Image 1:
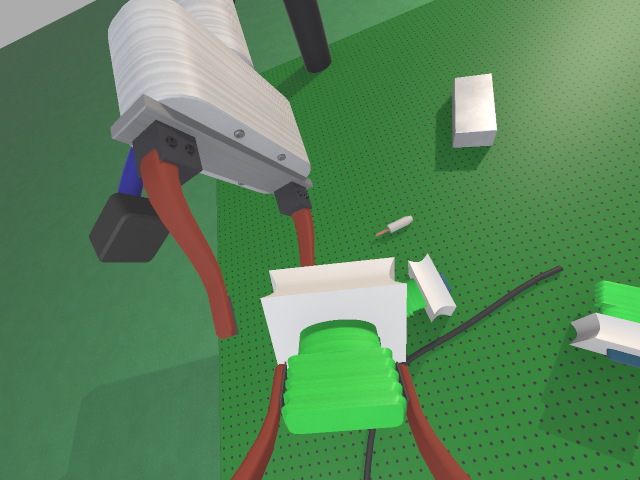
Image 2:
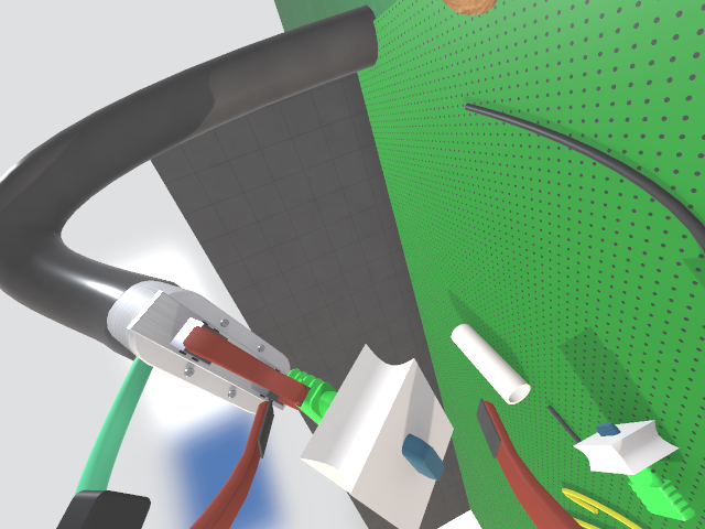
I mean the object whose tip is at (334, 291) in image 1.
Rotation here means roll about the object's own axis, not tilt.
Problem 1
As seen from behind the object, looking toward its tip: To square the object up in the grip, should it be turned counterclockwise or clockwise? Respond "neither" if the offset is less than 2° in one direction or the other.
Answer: Clockwise
